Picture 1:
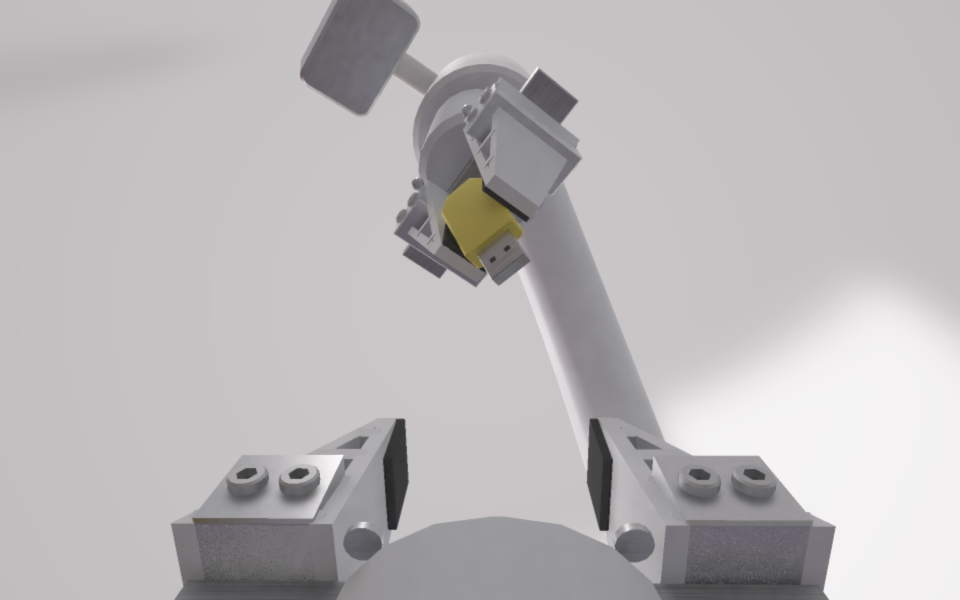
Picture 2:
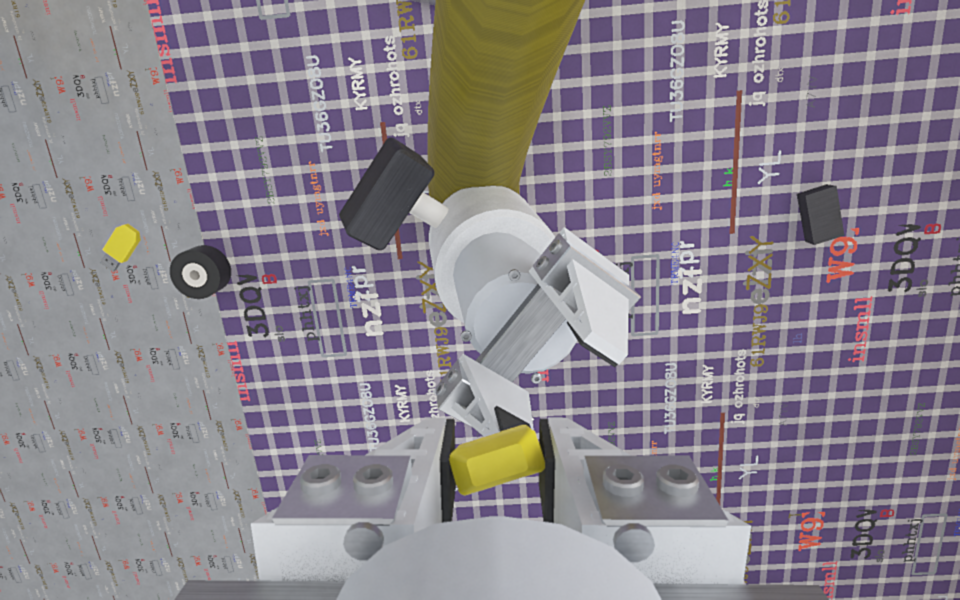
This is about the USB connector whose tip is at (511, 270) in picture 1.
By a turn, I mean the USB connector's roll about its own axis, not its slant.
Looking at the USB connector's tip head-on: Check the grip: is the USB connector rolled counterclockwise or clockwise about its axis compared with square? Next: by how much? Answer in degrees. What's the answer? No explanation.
16.8° clockwise
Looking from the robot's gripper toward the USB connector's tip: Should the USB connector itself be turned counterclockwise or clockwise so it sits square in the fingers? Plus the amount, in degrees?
16.8° clockwise
